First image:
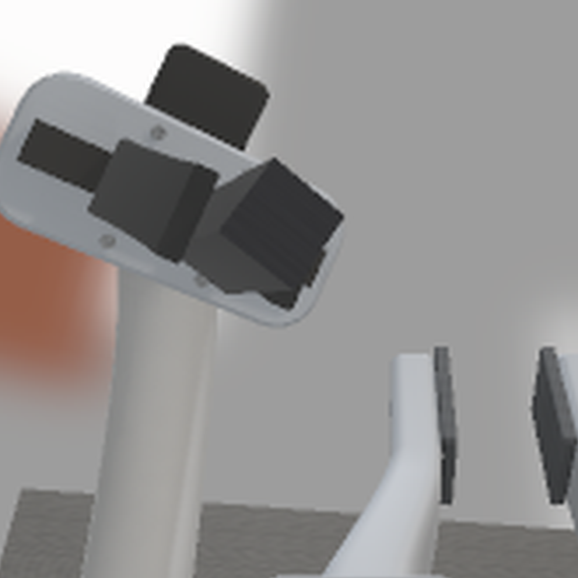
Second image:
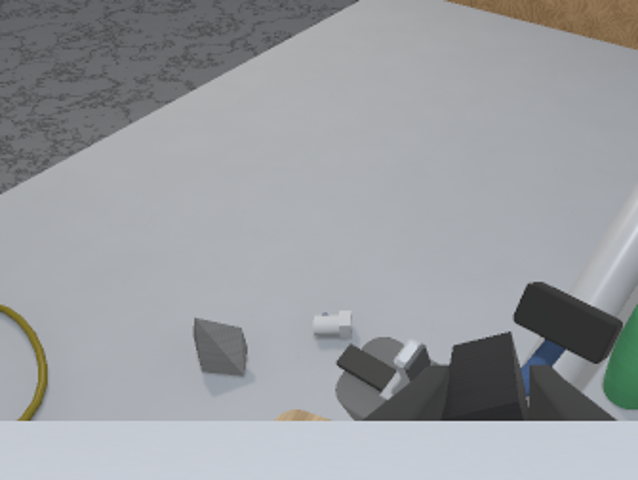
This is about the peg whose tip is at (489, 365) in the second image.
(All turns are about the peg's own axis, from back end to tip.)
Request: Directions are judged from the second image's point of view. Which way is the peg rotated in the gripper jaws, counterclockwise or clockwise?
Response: Counterclockwise
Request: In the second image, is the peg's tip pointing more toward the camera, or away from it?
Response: Away
